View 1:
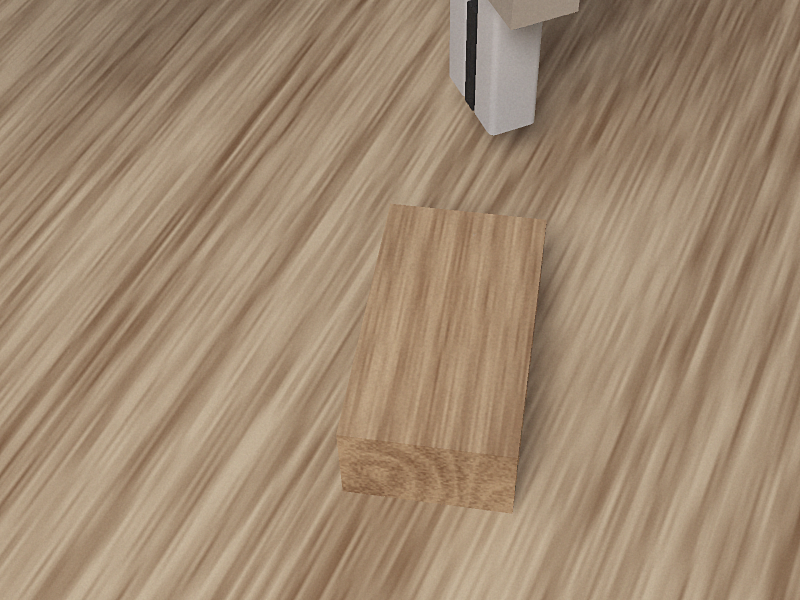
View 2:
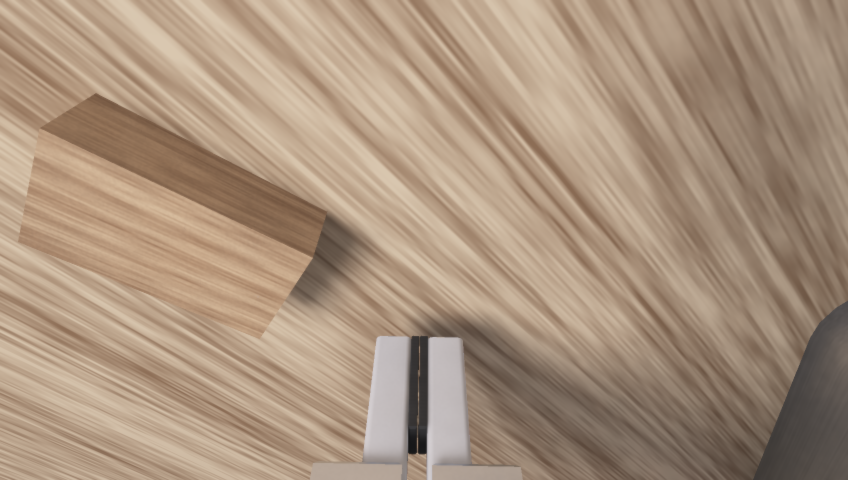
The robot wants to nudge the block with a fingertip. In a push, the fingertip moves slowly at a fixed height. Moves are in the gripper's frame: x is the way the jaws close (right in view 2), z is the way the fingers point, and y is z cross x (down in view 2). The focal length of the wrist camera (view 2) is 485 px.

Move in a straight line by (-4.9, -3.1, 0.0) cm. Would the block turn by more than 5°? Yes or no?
No
